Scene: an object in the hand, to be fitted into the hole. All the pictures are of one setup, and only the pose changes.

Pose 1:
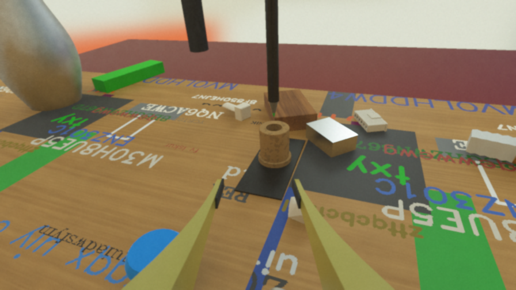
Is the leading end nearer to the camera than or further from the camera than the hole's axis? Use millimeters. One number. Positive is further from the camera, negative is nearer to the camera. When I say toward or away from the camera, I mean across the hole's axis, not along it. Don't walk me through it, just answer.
0
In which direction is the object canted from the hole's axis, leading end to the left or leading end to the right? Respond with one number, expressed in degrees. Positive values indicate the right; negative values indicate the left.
0
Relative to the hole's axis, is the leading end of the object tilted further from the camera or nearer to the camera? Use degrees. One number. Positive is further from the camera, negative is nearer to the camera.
0
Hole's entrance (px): (274, 127)
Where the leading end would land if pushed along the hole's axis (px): (274, 127)
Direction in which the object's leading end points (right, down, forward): [0.05, 0.85, 0.52]

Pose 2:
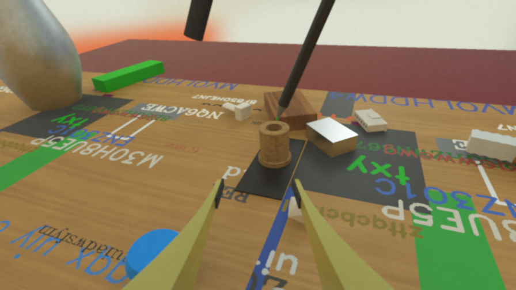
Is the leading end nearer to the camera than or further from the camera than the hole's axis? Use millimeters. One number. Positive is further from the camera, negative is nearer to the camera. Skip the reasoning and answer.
0
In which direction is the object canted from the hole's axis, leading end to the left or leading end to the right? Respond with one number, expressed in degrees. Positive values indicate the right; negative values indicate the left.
-23
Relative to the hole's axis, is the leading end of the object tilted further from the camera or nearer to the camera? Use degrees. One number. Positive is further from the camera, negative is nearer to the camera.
-5
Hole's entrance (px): (274, 127)
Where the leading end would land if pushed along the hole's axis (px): (276, 127)
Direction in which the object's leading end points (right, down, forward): [-0.35, 0.83, 0.43]
